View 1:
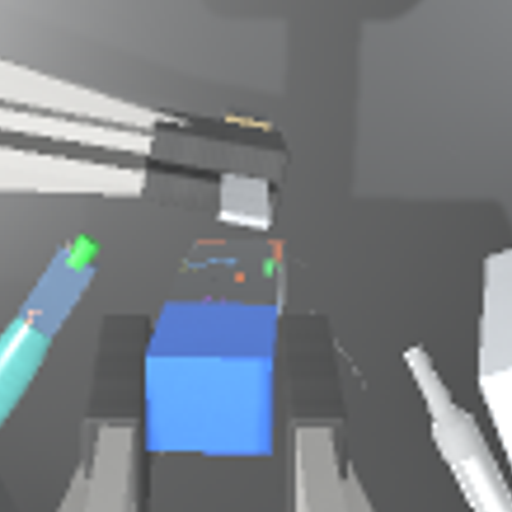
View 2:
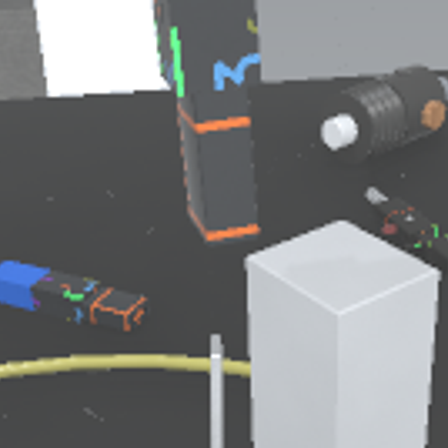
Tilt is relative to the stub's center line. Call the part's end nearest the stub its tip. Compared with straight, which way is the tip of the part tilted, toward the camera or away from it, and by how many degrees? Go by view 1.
Away from the camera, 5°

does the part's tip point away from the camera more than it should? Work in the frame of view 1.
yes

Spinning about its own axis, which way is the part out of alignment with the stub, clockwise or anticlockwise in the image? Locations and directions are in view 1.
It's out anticlockwise.

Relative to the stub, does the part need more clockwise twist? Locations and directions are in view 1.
Yes.

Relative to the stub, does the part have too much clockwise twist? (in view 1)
No.

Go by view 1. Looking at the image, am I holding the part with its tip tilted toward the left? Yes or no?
No

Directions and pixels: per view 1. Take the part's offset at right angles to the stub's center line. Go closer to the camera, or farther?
Closer.
